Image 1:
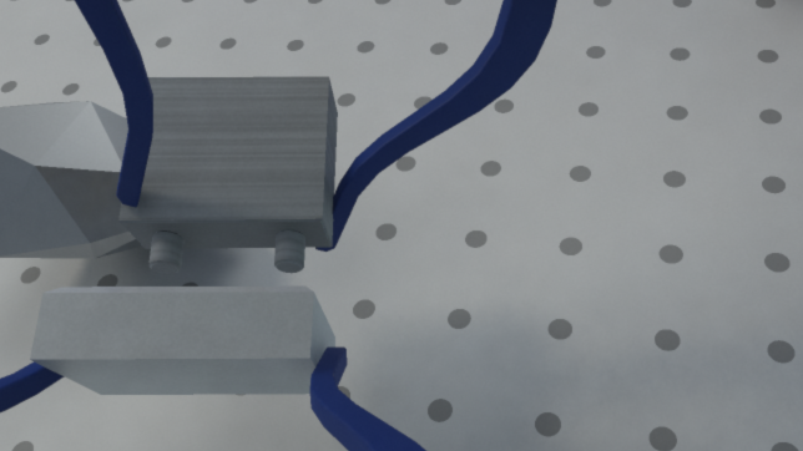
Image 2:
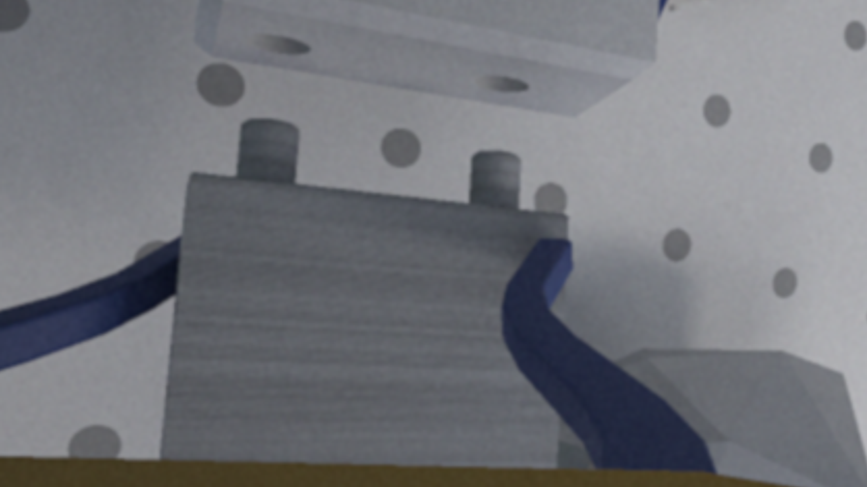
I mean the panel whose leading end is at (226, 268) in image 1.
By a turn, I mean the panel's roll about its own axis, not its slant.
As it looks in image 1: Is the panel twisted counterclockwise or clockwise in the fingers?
Counterclockwise
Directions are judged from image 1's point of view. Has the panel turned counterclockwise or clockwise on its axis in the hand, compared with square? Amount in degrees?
Counterclockwise, 30.4 degrees
